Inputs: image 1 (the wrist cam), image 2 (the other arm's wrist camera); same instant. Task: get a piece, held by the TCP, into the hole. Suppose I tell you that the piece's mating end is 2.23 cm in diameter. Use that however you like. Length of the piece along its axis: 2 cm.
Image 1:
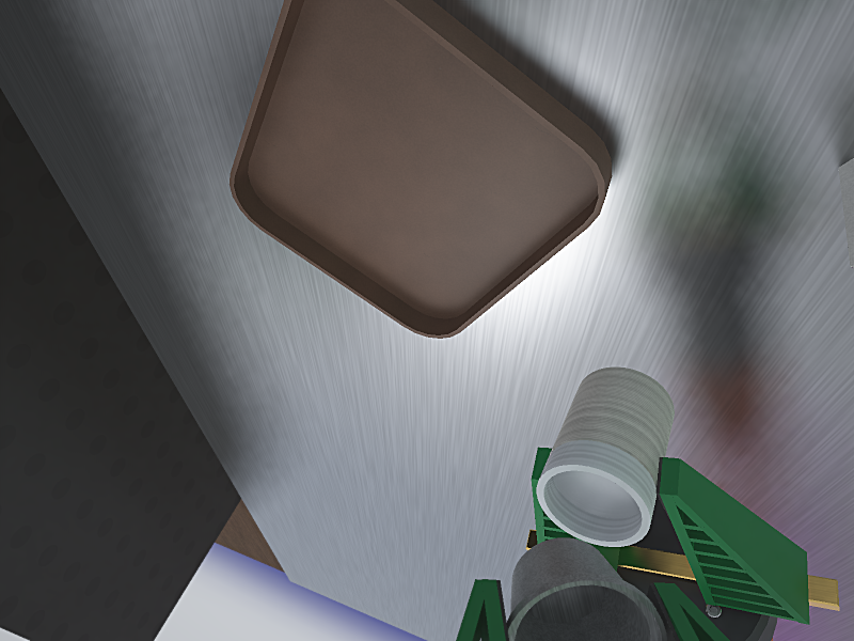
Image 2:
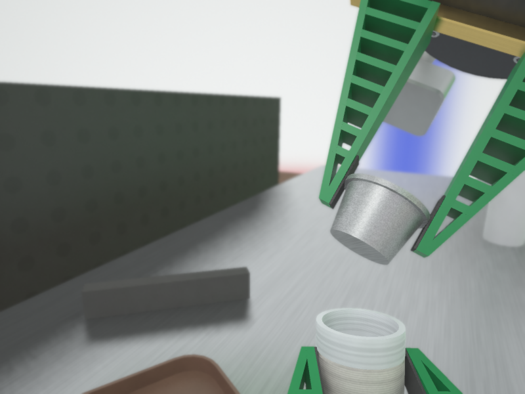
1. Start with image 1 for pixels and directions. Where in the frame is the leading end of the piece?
(561, 581)
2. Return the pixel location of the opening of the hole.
(590, 507)
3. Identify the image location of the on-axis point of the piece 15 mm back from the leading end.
(578, 631)
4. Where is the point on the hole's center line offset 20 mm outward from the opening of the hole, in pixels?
(569, 572)
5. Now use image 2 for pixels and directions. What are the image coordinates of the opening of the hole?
(359, 321)
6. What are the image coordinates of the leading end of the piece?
(358, 247)
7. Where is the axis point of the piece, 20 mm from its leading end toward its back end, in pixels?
(385, 199)
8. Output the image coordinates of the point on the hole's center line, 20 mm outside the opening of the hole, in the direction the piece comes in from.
(360, 262)
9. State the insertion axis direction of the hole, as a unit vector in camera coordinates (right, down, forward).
[-0.01, 1.00, 0.01]
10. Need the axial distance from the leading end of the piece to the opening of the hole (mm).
24.9 mm
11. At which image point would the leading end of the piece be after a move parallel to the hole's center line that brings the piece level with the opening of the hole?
(357, 318)
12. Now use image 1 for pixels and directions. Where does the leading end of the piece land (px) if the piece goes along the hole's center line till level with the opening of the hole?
(588, 498)
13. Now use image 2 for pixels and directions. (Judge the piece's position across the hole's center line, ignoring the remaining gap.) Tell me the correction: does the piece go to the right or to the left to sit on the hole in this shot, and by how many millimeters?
To the right, 0.8 millimeters
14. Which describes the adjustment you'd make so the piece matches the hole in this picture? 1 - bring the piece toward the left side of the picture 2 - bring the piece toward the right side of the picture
2
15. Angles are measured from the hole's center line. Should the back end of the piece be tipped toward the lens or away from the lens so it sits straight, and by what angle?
Toward the lens, 22°
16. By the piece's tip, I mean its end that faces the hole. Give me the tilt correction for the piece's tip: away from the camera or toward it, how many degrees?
Away from the camera, 22°
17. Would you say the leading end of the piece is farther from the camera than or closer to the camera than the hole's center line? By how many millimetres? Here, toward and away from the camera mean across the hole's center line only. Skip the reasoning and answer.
Farther, 2.8 mm
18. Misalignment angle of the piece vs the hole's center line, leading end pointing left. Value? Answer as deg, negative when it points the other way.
27
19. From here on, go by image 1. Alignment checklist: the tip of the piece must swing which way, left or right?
right
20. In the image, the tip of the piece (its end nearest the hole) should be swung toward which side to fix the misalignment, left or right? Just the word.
right
